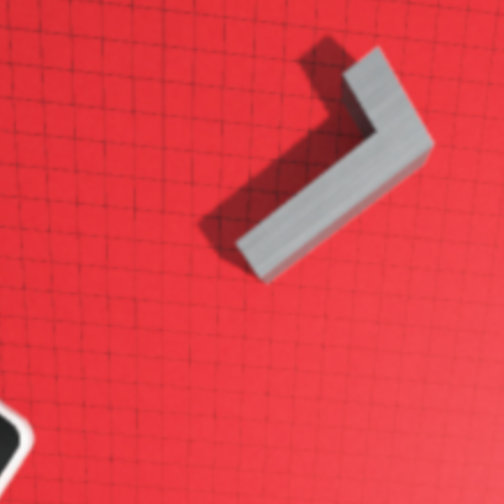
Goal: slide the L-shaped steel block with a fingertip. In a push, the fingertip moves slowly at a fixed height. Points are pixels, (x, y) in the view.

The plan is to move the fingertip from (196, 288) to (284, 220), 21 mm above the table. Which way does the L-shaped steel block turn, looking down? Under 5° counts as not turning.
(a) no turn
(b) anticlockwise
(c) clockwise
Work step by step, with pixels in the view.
In the view, it goes mostly right.
The center of mass is at (342, 181). Projected to the push's height, it's at (342, 175).
The push's line passes through the center of mass.
Pushing right, through the center of mass, slides it with almost no turn.
Answer: a
